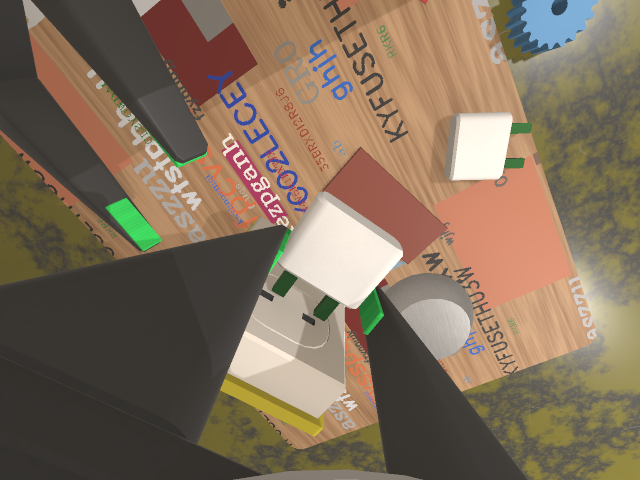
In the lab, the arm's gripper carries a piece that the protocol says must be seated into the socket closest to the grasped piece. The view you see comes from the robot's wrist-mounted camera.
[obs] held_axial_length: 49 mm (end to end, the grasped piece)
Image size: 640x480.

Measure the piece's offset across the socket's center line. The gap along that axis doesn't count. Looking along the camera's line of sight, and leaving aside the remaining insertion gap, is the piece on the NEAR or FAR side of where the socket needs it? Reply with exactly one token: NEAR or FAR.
FAR
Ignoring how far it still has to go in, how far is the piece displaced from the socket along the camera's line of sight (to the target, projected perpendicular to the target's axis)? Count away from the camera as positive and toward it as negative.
+4.1 mm
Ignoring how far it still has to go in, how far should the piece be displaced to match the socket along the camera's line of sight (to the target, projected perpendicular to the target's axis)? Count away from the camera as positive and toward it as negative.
-4.1 mm
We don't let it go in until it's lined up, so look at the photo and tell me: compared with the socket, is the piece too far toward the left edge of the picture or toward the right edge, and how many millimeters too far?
Toward the right edge, 2.9 mm
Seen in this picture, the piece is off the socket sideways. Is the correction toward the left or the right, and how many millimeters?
Toward the left, 2.9 mm
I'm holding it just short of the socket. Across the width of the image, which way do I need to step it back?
To the left.
